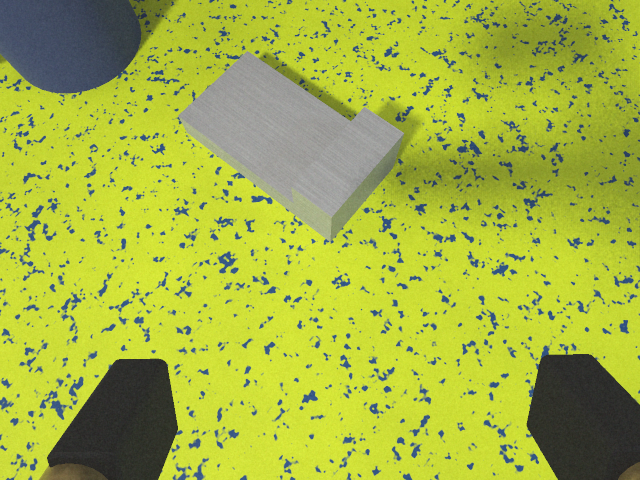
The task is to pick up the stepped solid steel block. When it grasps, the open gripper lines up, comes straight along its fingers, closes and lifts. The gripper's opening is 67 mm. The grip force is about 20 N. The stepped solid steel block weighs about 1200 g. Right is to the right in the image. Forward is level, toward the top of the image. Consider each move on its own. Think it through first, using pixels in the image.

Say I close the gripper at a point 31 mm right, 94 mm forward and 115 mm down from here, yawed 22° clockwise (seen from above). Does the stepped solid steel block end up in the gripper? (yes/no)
Open fingertips: (332, 172) and (457, 216)
Their height above the table: 28 mm
Way in: a finger hits the stepped solid steel block at (316, 194).
Answer: no

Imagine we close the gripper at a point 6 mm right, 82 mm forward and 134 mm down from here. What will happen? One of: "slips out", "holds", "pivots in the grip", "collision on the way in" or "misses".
Open fingertips: (282, 229) and (404, 228)
Their height above the table: 9 mm
Way in: clear.
The fingers overlap it by 15 mm from their tips.
They meet a corner or a slope.
That's too steep for friction to hold.
Answer: slips out
